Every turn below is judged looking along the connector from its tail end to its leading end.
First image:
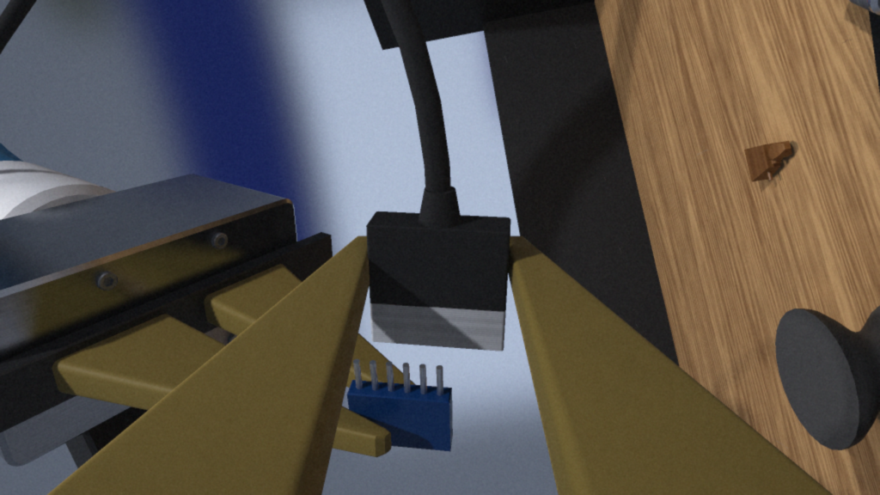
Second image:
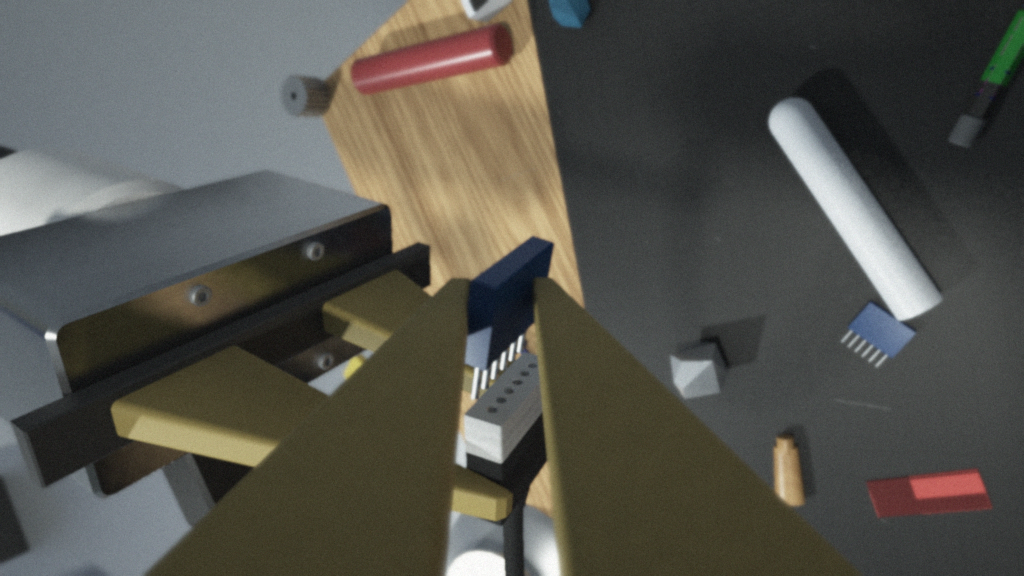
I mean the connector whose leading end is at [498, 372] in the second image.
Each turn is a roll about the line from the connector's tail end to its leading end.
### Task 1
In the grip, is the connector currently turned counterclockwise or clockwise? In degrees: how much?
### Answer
27° clockwise
